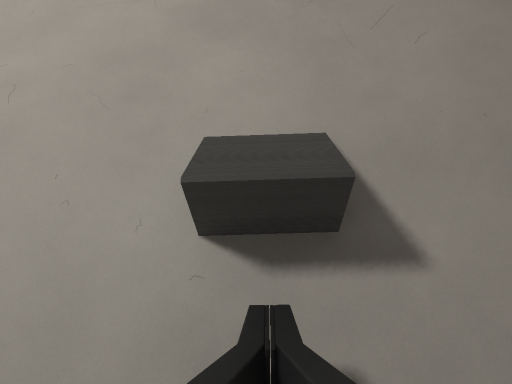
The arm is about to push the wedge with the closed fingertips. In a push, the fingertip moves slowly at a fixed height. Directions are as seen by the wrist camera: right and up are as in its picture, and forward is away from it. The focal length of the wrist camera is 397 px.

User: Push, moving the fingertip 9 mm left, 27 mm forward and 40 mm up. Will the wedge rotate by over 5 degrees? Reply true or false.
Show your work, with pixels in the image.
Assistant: The push goes from (269, 330) to (241, 186).
In the image, it goes mostly up.
The center of mass is at (266, 178). Projected to the push's height, it's at (266, 164).
The push's line passes left of the center of mass.
Pushing up, left of the center of mass, turns it clockwise.
Answer: true

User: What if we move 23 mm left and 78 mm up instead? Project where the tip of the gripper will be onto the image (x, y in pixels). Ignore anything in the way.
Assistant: (185, 51)

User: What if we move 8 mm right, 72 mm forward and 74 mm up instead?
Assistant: (281, 116)
